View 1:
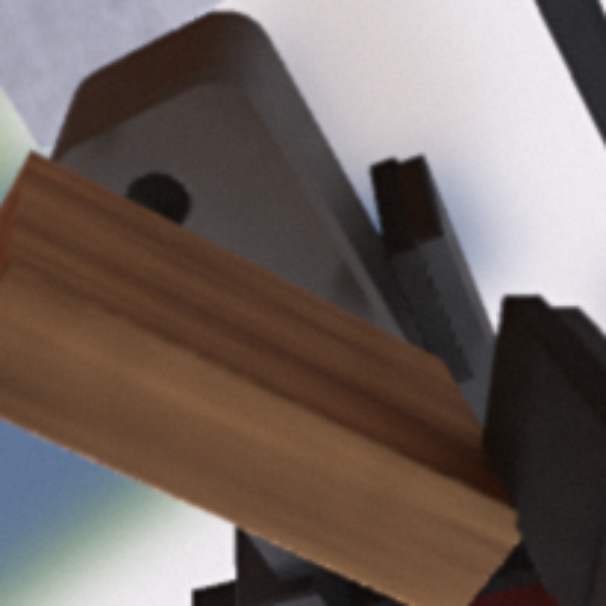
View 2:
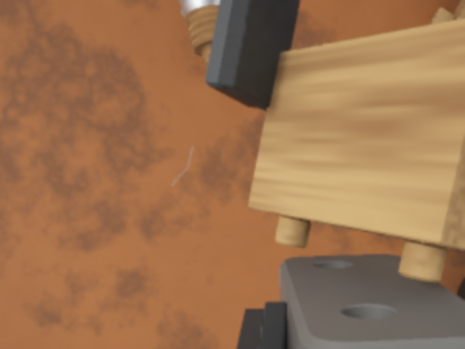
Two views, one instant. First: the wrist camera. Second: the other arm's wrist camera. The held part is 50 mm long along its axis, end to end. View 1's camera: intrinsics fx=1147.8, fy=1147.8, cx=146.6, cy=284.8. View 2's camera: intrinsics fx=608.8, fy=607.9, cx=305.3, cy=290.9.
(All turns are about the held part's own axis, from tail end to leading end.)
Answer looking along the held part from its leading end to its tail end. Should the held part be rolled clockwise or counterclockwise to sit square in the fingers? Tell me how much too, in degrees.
29° clockwise

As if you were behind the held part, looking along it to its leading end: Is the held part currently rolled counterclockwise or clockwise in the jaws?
clockwise
